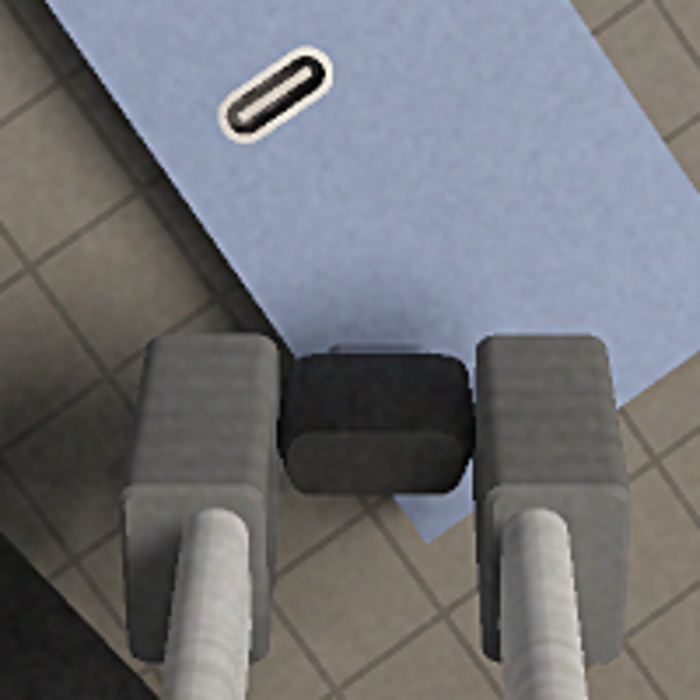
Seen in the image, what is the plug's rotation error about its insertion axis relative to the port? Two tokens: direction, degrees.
clockwise 34

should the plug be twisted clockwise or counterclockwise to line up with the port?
counterclockwise

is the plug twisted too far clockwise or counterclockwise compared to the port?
clockwise

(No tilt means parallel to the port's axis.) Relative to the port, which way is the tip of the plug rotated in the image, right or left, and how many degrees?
Right, 6 degrees

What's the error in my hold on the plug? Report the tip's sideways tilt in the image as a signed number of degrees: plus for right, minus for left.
6°

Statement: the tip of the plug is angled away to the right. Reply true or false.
true

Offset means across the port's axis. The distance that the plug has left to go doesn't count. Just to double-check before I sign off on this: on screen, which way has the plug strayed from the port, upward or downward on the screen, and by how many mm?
Downward, 21 mm

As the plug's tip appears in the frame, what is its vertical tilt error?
Tip tilted up

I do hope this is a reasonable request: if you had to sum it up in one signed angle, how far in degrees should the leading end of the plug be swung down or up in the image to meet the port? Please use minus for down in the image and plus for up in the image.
-4°

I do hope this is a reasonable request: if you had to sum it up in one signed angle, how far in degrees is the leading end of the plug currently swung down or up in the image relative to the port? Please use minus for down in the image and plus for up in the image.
+4°

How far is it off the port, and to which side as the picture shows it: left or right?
8 mm to the right

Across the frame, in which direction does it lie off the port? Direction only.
right
